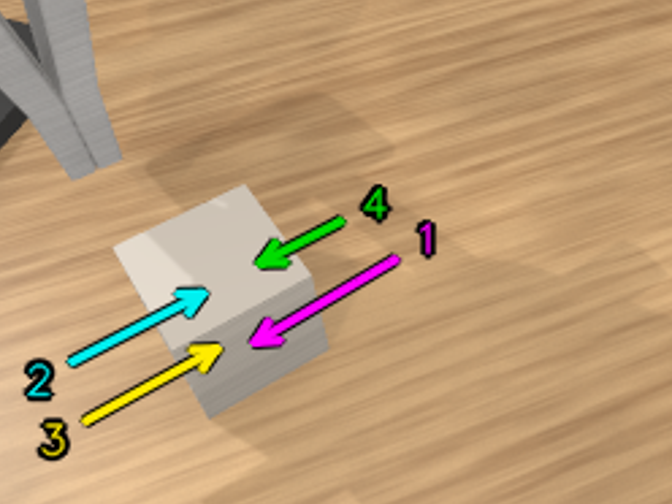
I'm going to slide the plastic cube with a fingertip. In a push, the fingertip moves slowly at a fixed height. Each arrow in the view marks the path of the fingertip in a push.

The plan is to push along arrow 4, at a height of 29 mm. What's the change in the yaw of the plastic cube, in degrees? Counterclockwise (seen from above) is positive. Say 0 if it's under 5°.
0
